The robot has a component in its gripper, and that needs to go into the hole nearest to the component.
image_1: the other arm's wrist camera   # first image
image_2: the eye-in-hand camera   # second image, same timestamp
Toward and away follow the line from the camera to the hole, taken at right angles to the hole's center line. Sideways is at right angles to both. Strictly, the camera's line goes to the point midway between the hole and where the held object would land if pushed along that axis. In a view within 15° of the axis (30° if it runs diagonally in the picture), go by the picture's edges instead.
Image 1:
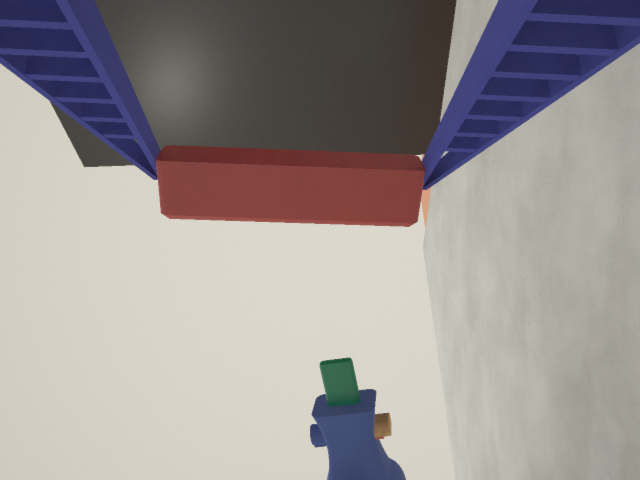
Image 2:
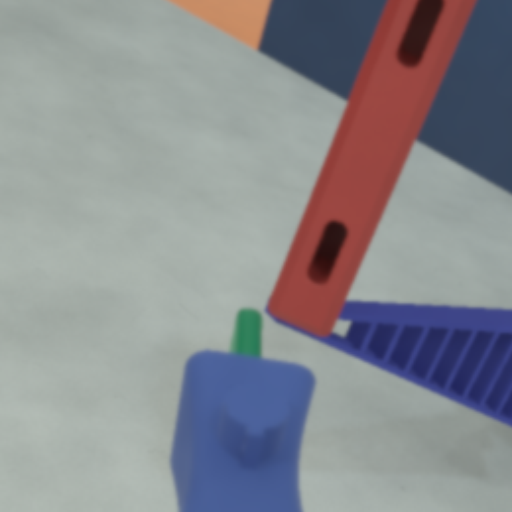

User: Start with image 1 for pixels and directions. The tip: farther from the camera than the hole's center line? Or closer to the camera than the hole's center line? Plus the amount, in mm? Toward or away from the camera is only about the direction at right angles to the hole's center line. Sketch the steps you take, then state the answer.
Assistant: Image 1: tip at (335, 361), hole at (358, 218)
Image 2: tip at (244, 340), hole at (326, 253)
Let g be the gap along the axis, d the offset away from image 1's camera, and s the offset to the right in image 1
s ≈ -3.5 mm
In image 1 it looks 50.1 mm out along the axis: 0.91 g - 0.42 d = 50.1
In image 2 it looks -5.1 mm across the axis (right is positive): -0.99 d + 0.16 s = -5.1
Solving: g = 57.2 mm, d = 4.6 mm
So: Farther, 4.6 mm
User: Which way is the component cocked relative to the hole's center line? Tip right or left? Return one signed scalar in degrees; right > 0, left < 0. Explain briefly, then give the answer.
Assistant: Tip at (335, 361)
30 mm back along its center line: (351, 436)
If it were straight, that would be at (330, 424)
The difference has a component of 22.2 px right
At about 2.74 px/mm, that's 22.2 / 2.74 = 8.1 mm
Its rear end leans asin(8.1 / 30) = 16° that way, so its tip points left
So: -16
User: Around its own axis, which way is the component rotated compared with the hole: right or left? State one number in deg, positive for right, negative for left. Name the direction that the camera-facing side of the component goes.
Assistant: -9
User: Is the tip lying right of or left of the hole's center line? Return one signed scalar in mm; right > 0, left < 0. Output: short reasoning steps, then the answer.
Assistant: Tip at (335, 361), hole at (358, 218)
Gap along the axis ≈ 57.4 mm
Pushed straight in, it lands at (347, 211)
Its miss has a component of 11.7 px left
Scale that way ≈ 3.38 px/mm
Offset = 11.7 / 3.38 = 3.5 mm
So: -3.5
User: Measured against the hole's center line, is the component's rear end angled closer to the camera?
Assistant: Yes
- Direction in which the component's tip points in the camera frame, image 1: [-0.20, -0.96, -0.22]
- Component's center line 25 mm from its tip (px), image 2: (238, 475)
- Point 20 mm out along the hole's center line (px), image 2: (310, 287)
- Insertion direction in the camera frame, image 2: [0.08, -0.49, 0.87]
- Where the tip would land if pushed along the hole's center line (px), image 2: (307, 227)
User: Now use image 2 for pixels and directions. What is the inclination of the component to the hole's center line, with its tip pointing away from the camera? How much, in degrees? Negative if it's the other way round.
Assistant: -13
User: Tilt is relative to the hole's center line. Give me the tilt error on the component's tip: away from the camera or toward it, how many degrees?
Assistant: Toward the camera, 13°
